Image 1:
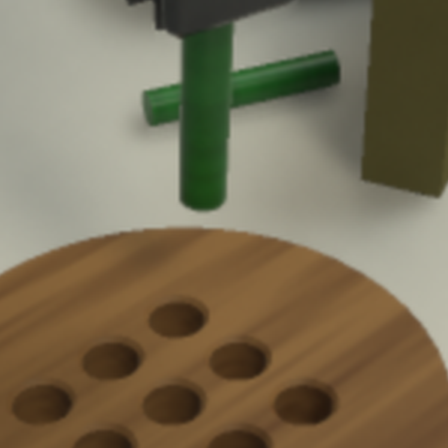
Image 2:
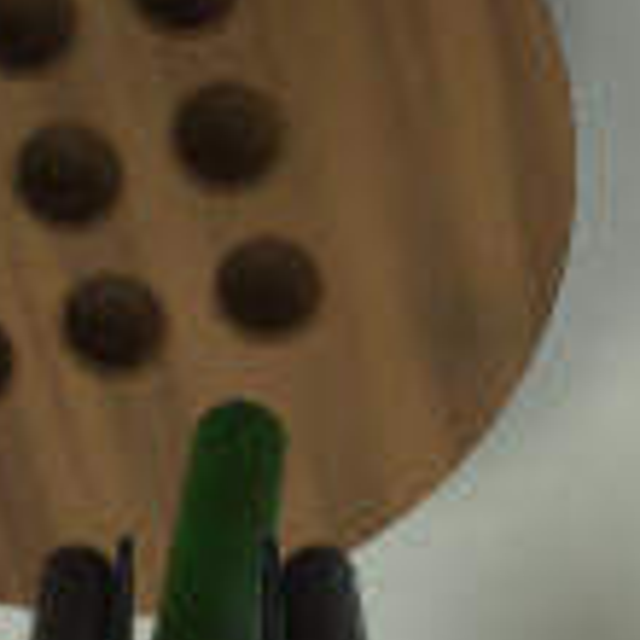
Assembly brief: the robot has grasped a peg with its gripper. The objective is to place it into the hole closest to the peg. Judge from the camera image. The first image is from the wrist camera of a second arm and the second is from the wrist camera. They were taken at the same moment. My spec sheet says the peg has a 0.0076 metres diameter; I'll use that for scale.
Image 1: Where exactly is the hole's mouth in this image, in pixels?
(176, 316)
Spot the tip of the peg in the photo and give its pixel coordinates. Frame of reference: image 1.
(202, 196)
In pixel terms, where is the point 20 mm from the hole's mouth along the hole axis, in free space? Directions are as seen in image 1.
(172, 218)
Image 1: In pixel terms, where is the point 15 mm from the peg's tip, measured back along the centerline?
(204, 115)
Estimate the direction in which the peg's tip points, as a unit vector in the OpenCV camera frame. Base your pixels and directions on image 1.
[-0.01, 0.69, 0.72]
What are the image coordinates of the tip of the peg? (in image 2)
(239, 443)
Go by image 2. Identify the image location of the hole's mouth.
(269, 289)
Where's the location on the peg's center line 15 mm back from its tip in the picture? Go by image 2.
(225, 534)
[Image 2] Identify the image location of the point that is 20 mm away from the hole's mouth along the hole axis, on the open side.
(268, 374)
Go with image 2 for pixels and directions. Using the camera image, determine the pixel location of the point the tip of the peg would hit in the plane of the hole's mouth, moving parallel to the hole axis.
(245, 332)
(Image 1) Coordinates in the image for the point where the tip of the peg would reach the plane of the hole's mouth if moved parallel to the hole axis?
(204, 315)
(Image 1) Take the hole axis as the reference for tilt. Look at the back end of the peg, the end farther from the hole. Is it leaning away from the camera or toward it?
Toward it
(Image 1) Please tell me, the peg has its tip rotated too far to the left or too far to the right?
Too far to the left.
